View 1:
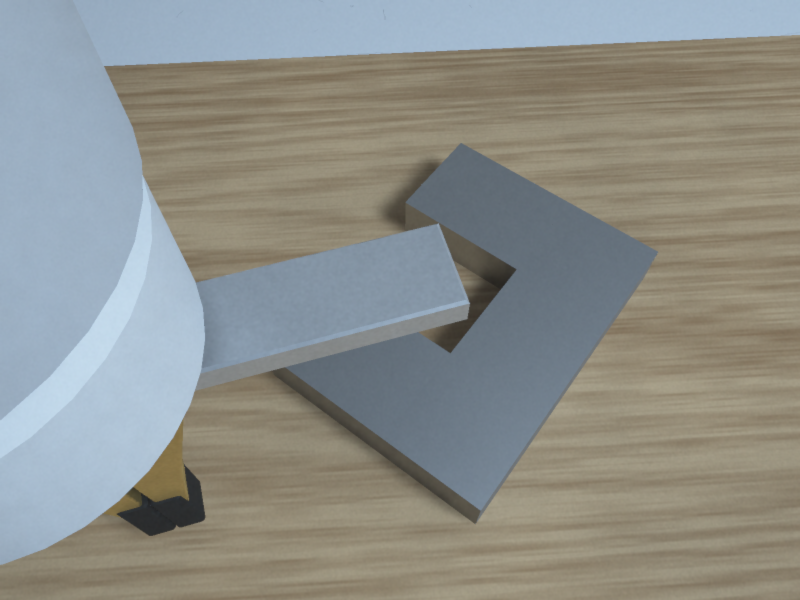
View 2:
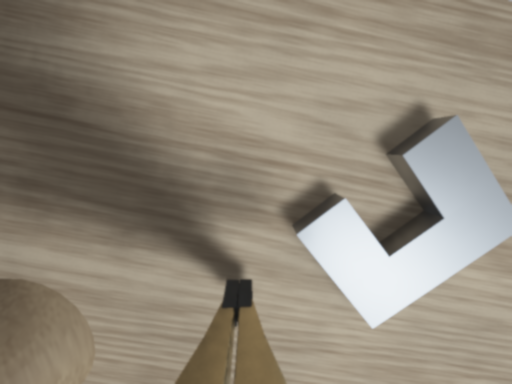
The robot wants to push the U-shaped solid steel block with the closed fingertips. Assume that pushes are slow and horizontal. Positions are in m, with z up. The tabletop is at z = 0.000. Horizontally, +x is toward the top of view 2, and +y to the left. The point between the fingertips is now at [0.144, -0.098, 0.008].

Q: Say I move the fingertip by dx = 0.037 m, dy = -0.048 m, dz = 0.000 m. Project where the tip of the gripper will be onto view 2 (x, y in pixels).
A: [333, 220]

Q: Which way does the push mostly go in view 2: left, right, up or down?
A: right

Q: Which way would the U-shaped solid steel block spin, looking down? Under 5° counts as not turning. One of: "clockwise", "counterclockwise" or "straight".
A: clockwise

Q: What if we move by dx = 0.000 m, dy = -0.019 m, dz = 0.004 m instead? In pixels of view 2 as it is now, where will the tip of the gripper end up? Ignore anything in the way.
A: [275, 291]
